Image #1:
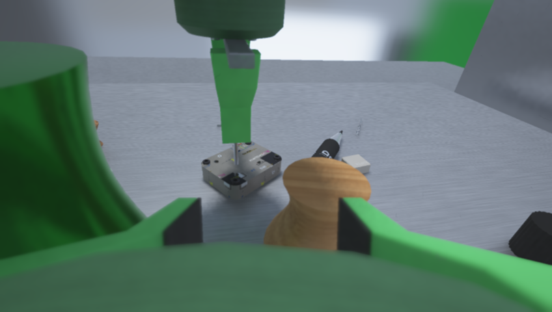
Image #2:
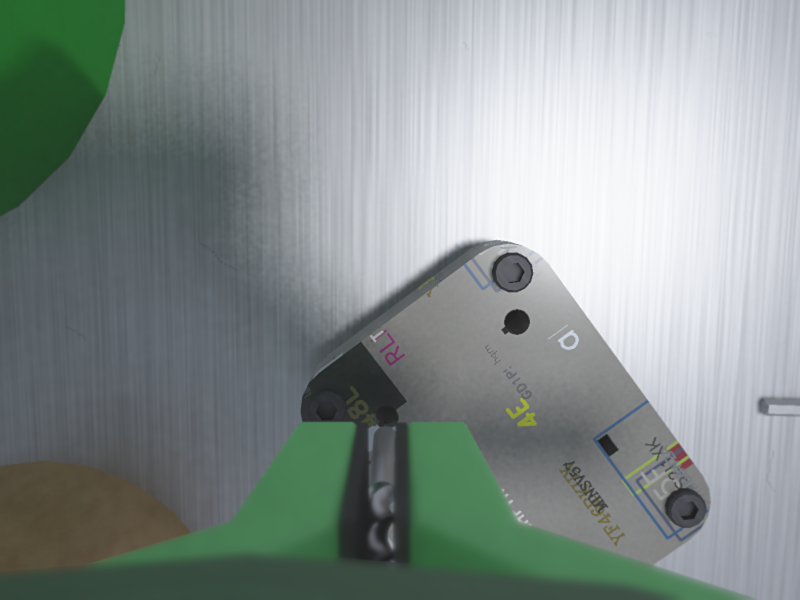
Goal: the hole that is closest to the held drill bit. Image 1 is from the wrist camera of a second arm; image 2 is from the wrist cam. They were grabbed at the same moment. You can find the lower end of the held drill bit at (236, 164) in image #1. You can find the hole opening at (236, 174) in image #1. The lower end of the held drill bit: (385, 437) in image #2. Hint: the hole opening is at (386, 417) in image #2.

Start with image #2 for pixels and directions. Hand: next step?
It's lined up and straight, so push it straight in.
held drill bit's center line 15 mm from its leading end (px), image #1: (235, 147)
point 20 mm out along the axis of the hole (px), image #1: (235, 153)
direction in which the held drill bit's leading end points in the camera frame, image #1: [-0.05, 0.84, 0.53]
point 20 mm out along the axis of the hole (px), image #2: (384, 458)
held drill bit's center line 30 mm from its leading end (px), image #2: (381, 520)
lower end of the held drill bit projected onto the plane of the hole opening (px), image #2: (386, 417)
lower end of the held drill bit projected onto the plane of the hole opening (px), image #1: (236, 174)
